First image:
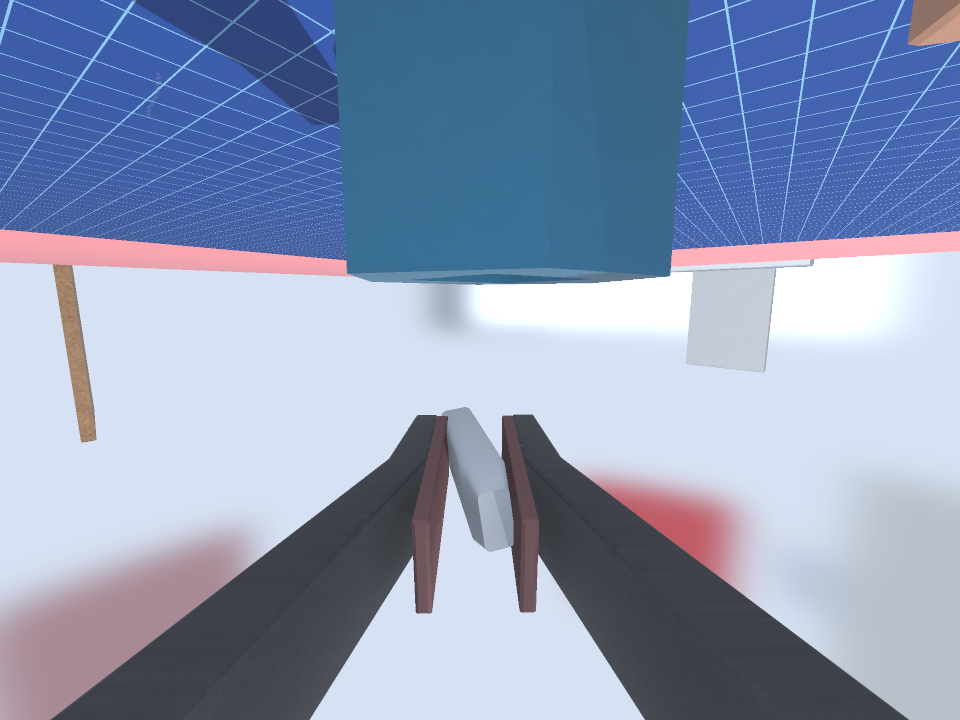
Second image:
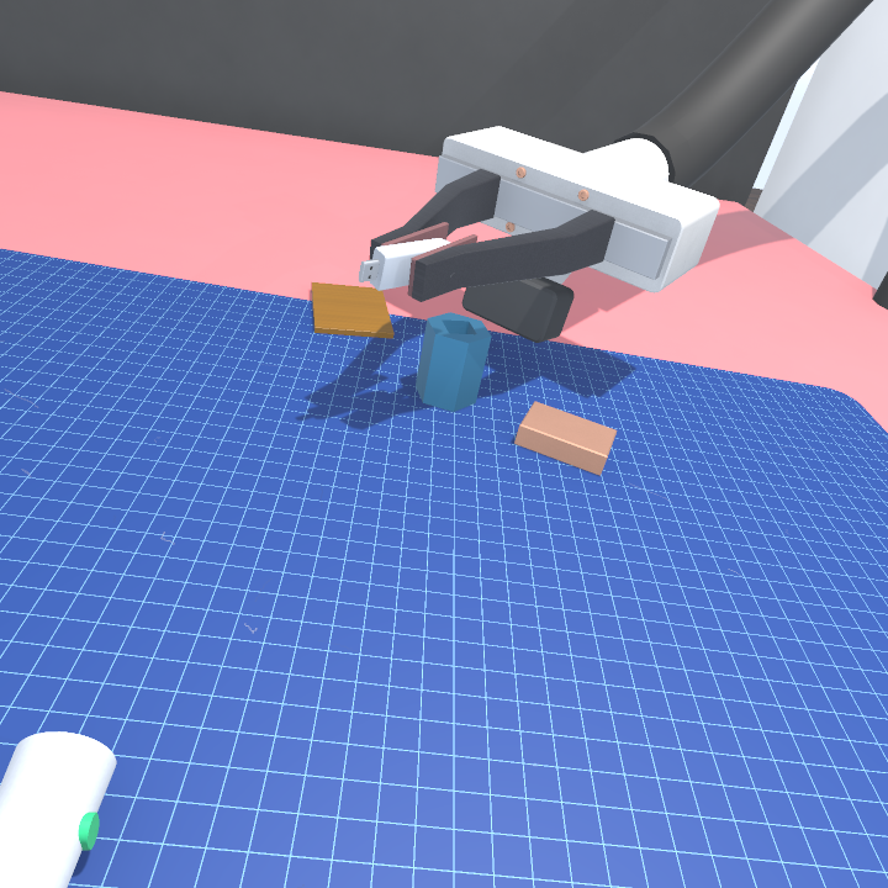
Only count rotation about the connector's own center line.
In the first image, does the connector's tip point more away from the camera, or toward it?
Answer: Away

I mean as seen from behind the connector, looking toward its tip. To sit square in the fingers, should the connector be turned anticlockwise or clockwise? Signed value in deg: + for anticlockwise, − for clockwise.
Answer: -7.7

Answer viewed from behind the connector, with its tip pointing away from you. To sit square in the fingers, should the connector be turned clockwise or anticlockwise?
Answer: Clockwise
